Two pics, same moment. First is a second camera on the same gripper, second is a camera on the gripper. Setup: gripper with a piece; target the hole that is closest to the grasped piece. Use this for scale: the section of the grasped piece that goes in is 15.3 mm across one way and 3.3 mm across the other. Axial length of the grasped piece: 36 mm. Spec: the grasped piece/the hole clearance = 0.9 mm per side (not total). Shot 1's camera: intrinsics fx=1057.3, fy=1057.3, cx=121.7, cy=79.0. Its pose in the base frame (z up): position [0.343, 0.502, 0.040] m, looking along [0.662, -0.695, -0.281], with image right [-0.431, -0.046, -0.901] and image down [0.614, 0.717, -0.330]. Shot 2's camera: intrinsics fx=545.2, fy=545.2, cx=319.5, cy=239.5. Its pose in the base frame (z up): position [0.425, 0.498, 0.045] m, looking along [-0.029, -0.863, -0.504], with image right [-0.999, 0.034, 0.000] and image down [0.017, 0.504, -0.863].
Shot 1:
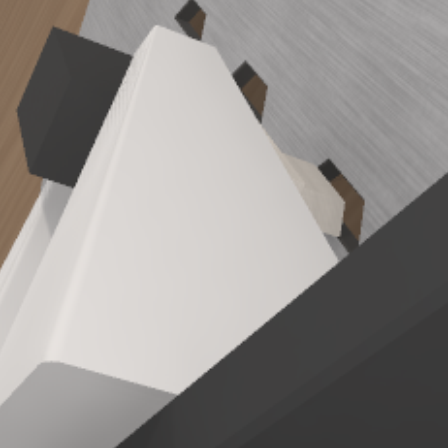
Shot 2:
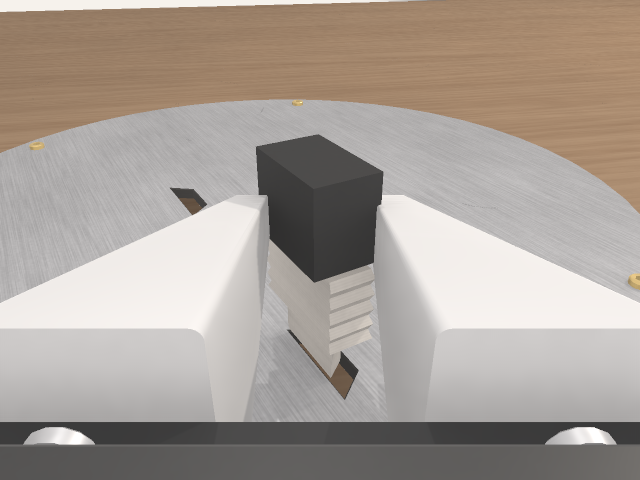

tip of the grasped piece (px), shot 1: [323, 195]
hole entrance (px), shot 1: [335, 199]
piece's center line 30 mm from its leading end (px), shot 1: [89, 112]
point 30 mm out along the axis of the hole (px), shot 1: [96, 115]
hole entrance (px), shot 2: [327, 356]
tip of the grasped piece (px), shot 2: [316, 348]
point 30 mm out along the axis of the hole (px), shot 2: [328, 200]
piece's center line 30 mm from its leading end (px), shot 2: [316, 194]
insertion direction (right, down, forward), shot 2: [0.00, 0.86, 0.50]
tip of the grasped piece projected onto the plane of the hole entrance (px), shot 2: [316, 349]
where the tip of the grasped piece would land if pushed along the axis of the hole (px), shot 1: [325, 195]

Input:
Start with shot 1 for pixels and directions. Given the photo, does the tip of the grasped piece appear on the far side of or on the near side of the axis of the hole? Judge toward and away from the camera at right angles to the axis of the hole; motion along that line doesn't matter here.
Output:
far side

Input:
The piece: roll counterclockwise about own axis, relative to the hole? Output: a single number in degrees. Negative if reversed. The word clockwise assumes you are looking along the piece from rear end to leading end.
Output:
0

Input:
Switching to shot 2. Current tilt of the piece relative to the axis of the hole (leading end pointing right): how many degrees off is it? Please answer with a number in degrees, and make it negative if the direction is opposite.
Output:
0
